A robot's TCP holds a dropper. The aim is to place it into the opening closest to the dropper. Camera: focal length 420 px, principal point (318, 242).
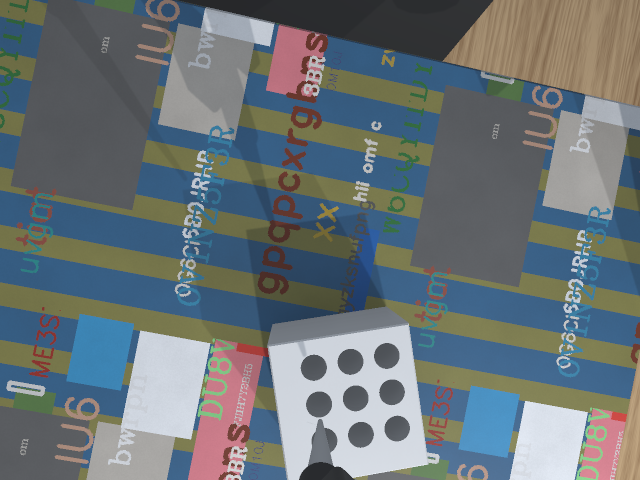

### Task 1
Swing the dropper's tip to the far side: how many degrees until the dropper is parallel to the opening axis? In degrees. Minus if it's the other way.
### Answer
-1

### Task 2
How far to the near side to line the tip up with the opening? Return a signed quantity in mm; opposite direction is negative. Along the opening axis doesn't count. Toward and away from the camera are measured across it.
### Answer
-1.0

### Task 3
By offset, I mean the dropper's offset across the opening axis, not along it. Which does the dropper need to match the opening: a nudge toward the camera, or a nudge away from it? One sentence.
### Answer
It needs a nudge away from the camera.

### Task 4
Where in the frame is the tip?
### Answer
(320, 421)

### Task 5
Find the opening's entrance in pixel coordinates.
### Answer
(319, 404)

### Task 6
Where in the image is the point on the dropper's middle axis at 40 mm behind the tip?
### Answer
(320, 472)

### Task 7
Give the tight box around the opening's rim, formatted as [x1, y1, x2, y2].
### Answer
[306, 391, 332, 417]

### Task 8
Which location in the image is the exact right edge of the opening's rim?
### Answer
(332, 402)

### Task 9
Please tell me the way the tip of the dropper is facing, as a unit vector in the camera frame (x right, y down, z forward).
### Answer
[0.00, 0.00, 1.00]

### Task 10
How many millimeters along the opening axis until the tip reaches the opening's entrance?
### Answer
20.4 mm

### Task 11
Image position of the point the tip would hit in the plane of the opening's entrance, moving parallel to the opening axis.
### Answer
(317, 402)

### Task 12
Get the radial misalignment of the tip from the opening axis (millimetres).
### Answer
1.1 mm
